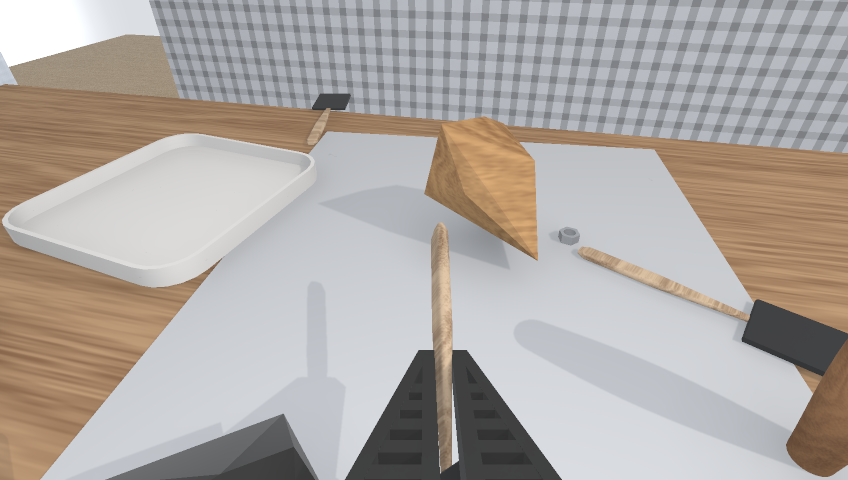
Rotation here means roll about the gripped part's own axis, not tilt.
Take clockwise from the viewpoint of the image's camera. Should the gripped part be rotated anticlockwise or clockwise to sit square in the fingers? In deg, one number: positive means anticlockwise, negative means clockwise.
20
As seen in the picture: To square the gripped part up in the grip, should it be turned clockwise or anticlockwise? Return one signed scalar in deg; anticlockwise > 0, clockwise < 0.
20
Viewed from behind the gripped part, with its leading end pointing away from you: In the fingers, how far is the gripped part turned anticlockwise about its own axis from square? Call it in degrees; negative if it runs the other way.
-20
